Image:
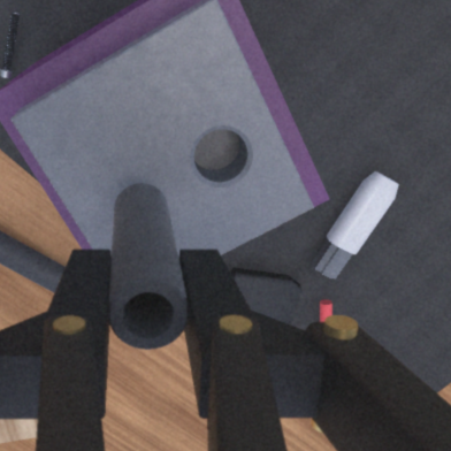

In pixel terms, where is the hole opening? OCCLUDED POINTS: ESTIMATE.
x=221, y=157
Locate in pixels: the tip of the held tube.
x=141, y=209
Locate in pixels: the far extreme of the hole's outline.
x=228, y=182
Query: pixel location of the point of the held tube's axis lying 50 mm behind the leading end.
x=147, y=297
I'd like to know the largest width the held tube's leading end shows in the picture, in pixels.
54 px
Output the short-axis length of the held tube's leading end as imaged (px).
52 px
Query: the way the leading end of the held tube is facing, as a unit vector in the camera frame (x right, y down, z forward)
[-0.01, -0.40, 0.92]
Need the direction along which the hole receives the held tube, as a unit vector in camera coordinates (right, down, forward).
[-0.01, -0.40, 0.92]
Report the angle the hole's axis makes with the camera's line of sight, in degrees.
16°
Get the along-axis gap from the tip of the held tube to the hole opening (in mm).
11 mm
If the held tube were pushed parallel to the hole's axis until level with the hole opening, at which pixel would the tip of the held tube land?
x=140, y=196
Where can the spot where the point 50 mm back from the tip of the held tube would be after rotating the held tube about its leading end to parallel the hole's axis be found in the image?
x=147, y=297
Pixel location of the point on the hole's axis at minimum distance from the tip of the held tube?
x=227, y=167
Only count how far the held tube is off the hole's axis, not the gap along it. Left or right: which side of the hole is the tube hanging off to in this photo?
left
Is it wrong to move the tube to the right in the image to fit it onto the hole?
No
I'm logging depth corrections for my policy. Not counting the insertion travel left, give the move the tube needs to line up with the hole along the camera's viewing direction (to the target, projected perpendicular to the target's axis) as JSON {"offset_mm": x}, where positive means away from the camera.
{"offset_mm": -4}
